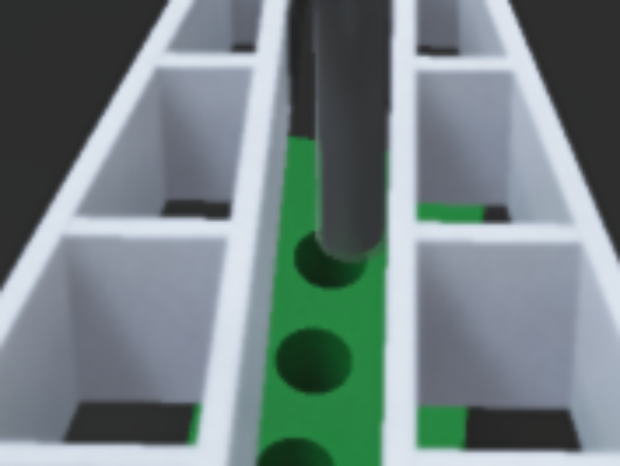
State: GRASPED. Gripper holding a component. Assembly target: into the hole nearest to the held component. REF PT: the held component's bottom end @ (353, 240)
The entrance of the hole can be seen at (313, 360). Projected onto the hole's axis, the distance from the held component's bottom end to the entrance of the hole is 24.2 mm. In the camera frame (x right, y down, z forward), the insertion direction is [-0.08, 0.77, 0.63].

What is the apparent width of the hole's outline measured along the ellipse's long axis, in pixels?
78
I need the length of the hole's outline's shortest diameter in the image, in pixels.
66
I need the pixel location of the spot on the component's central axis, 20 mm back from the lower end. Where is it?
(353, 93)
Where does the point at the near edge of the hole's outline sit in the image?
(309, 394)
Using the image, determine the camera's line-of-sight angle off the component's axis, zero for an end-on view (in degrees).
51
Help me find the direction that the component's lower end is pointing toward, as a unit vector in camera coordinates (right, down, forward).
[0.00, 0.89, 0.45]
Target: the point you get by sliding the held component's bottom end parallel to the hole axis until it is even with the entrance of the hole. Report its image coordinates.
(338, 367)
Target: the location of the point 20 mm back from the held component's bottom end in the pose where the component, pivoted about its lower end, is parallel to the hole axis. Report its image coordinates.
(367, 121)
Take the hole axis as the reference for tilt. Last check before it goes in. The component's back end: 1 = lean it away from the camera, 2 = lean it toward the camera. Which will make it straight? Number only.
2
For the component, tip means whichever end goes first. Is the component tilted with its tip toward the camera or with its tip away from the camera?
It's tilted 12° with its tip toward the camera.
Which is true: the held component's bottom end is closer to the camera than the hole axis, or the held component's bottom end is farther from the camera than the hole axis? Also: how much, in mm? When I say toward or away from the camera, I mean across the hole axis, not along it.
0.6 mm closer
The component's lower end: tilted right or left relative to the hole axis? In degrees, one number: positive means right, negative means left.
5
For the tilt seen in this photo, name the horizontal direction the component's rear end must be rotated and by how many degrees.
Right, 5°
